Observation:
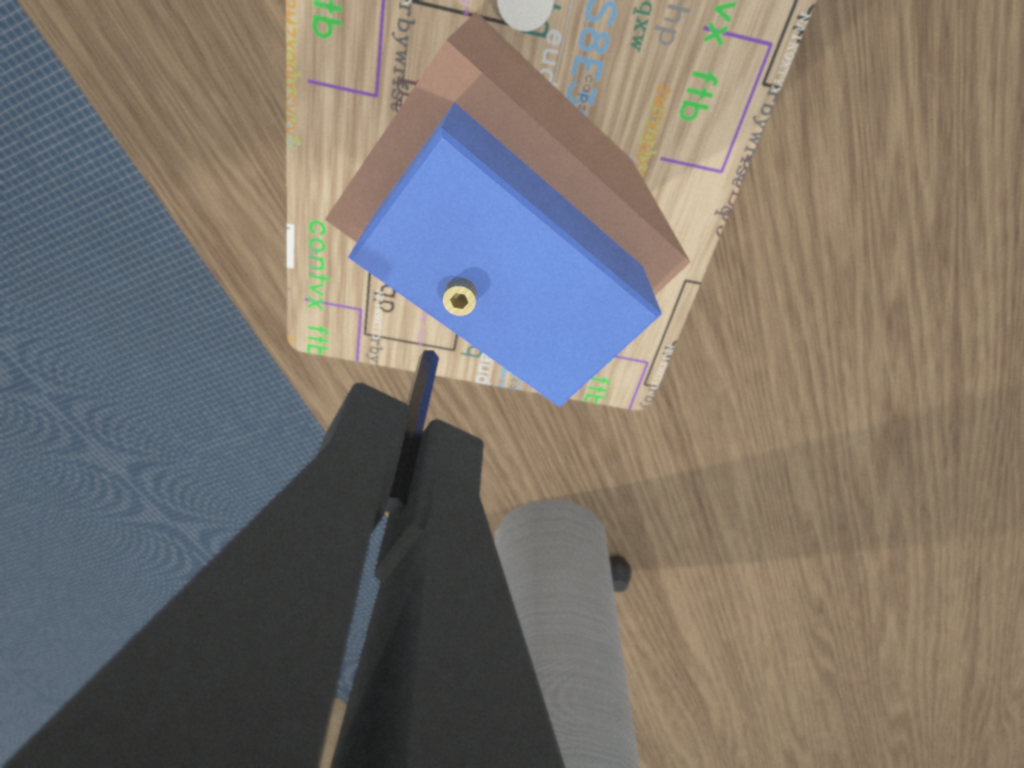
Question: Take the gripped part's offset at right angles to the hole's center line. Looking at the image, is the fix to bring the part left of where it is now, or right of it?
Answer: The fix is to bring it right.

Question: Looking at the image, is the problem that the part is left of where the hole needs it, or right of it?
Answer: It's left of it.

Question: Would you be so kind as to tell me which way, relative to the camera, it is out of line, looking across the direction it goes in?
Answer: Toward the camera

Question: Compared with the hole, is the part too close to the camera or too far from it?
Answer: Too close

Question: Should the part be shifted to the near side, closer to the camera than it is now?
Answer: No

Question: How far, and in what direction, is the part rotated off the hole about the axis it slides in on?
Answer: 8 degrees counterclockwise
